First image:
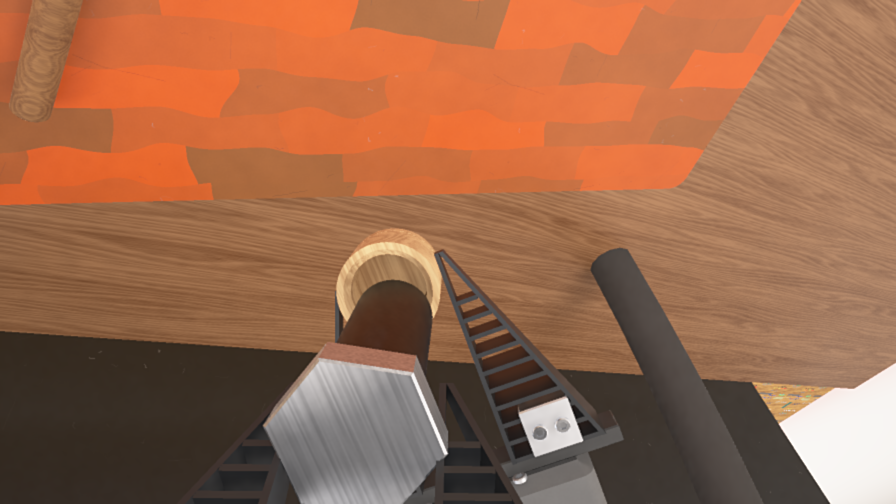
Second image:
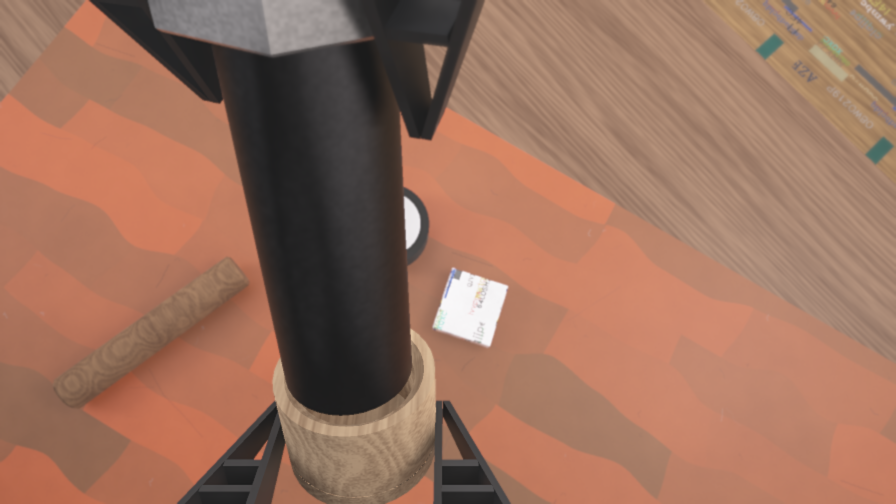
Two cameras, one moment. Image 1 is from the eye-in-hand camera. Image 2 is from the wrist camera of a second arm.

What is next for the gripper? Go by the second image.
Move the grasped cylinder 1 mm to the right and 6 mm further from the camera. Then guide it straight in.

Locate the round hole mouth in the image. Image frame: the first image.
(388, 293)

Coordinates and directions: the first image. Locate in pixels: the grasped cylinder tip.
(393, 317)

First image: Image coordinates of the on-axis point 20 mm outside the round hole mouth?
(380, 312)

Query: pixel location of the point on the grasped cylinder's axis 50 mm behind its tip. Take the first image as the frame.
(372, 385)

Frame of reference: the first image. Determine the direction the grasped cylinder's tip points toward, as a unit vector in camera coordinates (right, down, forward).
[0.02, -0.22, 0.98]

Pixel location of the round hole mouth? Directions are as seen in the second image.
(354, 370)

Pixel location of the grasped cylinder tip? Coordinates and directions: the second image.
(349, 365)

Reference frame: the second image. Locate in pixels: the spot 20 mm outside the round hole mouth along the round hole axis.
(345, 295)

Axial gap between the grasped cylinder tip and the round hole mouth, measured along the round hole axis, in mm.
8 mm

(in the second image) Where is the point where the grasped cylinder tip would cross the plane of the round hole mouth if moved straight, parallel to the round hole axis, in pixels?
(352, 392)

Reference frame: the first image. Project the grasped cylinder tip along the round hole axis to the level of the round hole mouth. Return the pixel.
(396, 309)

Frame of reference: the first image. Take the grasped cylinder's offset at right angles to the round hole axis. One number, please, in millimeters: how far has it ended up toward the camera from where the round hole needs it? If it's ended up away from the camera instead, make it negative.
-4 mm

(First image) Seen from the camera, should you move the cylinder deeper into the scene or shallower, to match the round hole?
Shallower
